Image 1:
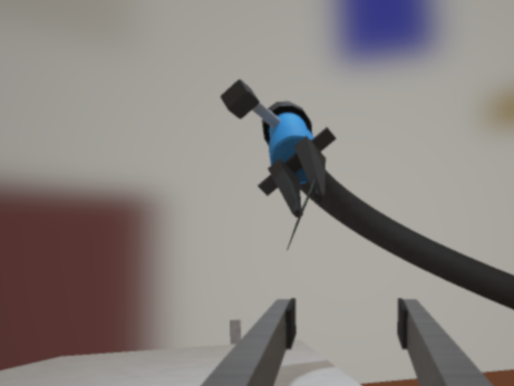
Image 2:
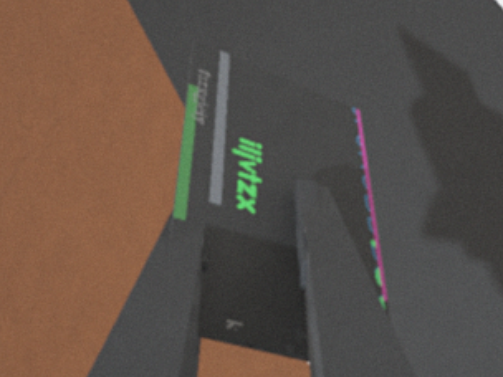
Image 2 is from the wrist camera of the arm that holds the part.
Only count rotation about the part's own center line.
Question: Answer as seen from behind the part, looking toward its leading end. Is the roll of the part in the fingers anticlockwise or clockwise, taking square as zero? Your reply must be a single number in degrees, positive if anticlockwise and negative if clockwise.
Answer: -28
